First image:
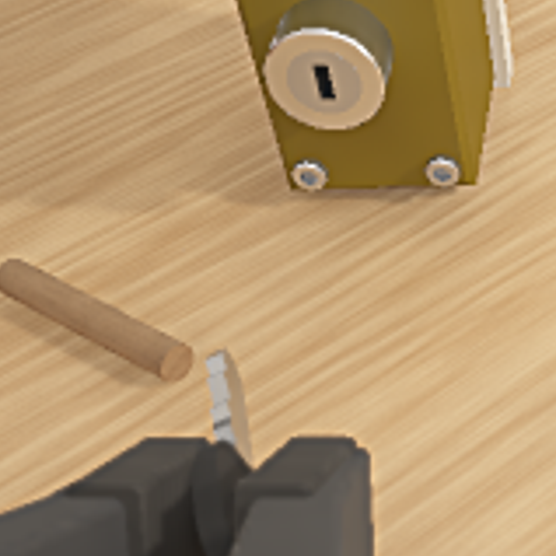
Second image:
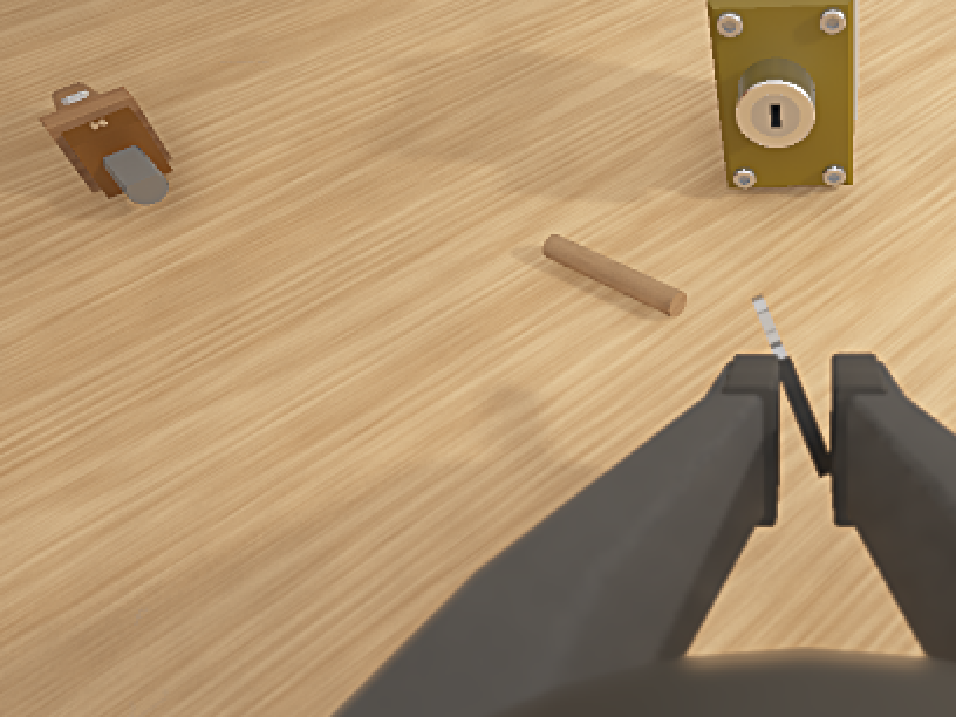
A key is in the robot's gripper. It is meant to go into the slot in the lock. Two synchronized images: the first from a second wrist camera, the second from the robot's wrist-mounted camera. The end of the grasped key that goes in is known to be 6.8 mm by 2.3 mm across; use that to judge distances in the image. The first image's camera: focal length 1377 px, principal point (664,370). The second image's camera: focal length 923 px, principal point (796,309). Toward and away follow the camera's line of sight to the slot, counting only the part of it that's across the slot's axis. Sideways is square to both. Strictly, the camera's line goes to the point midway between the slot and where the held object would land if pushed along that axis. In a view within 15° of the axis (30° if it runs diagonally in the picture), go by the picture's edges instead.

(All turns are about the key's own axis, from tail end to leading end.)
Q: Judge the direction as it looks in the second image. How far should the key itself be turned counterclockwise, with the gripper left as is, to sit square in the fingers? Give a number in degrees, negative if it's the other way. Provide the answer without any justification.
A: -13
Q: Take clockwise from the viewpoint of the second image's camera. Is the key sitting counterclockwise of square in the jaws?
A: yes
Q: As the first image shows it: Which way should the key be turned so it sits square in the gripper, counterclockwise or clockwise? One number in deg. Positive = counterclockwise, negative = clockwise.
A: -13
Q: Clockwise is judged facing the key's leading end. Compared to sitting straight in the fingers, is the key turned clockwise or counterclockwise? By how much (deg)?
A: clockwise, 13°
